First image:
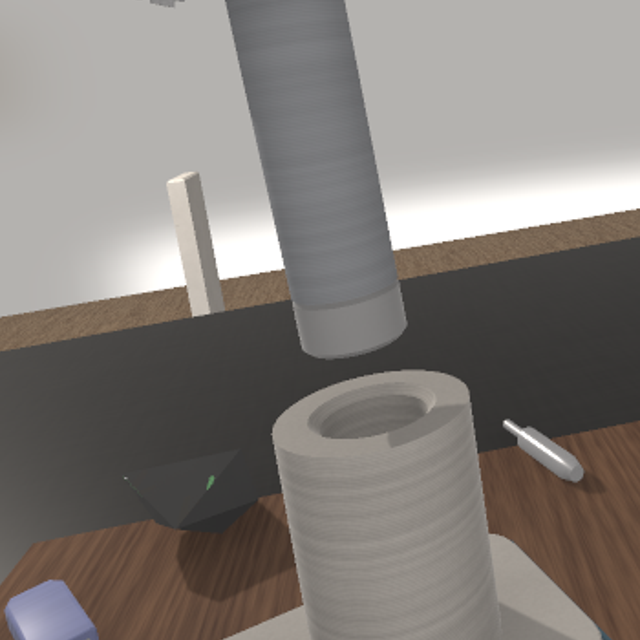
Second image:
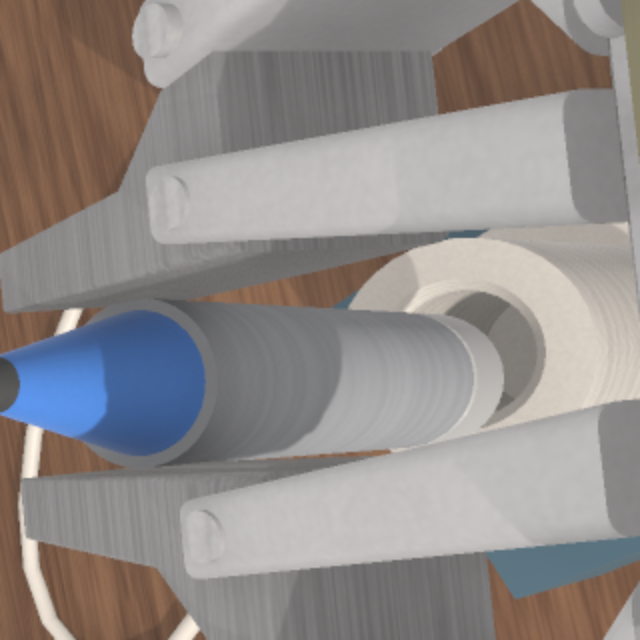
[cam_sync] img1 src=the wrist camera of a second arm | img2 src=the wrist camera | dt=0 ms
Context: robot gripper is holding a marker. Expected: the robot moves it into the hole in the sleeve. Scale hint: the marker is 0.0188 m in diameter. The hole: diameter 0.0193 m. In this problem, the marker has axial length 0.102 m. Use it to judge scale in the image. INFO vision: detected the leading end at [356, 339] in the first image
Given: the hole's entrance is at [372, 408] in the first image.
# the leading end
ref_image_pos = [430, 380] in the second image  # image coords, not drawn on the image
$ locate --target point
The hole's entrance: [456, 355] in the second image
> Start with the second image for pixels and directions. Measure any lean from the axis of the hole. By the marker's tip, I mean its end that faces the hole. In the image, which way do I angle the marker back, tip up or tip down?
Tip up

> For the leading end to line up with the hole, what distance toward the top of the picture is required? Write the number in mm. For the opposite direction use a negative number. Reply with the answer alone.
+3.4

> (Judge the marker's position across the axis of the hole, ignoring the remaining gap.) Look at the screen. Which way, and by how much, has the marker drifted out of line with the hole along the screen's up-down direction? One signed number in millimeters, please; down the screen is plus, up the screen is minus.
+3.4 mm

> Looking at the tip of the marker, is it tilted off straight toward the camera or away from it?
Away

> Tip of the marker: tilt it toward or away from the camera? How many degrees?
Toward, 2°

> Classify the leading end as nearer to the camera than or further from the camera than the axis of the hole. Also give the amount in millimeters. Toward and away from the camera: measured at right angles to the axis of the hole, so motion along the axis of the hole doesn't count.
1.8 mm nearer

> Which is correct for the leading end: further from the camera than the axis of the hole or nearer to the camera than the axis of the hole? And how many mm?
1.8 mm nearer
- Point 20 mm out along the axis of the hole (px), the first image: [355, 301]
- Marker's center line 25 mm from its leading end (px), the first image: [328, 205]
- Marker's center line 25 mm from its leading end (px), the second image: [342, 381]
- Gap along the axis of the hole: 12.0 mm
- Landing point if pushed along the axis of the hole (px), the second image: [470, 377]
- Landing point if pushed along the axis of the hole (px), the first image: [366, 401]

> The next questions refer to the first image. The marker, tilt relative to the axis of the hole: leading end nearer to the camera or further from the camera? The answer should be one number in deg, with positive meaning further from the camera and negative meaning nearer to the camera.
+1
